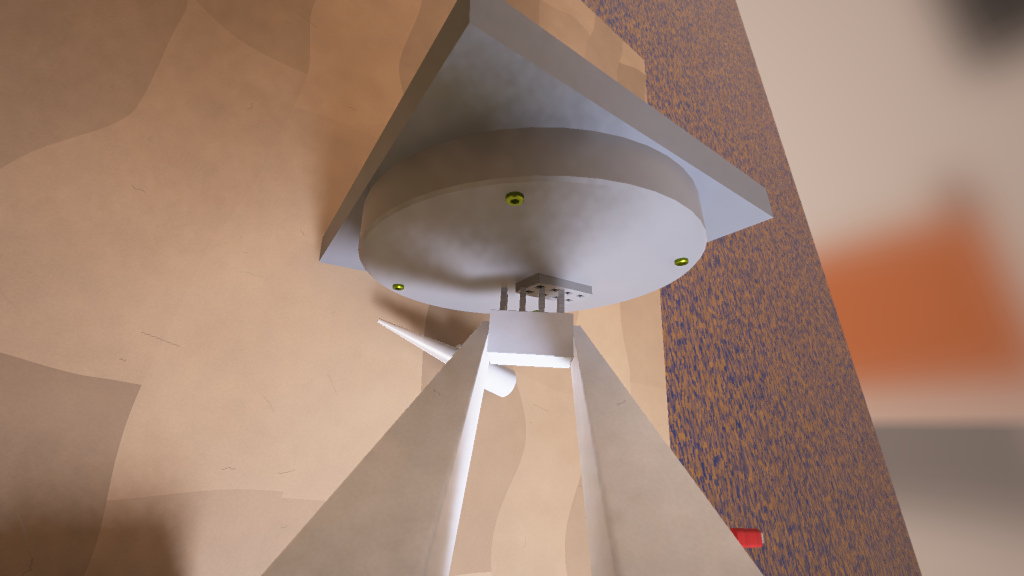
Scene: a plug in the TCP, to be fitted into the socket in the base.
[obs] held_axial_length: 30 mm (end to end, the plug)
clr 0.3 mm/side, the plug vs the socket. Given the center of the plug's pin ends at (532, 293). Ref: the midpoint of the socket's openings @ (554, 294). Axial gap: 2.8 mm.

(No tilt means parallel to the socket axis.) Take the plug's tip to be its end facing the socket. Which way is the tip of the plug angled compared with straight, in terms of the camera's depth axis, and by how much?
Away from the camera, 6.6°
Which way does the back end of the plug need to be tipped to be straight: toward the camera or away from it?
The back end needs to be tipped away from the camera.
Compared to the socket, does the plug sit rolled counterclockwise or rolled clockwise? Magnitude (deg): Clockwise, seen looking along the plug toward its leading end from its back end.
37.7 deg counterclockwise
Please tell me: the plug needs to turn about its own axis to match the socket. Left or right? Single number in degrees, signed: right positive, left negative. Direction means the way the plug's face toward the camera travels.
37.7
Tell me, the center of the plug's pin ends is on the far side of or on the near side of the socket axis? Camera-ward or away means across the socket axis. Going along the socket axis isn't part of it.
Near side
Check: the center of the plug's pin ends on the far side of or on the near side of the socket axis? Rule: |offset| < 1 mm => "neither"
Near side
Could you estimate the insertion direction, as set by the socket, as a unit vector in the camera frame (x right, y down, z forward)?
[-0.02, -0.95, 0.32]
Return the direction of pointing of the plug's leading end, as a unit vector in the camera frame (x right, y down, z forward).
[0.06, -0.90, 0.42]
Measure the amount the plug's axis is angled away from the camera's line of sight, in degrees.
65.6
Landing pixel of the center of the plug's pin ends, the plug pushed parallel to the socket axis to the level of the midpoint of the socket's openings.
(532, 287)
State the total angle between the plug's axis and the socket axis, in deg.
7.7
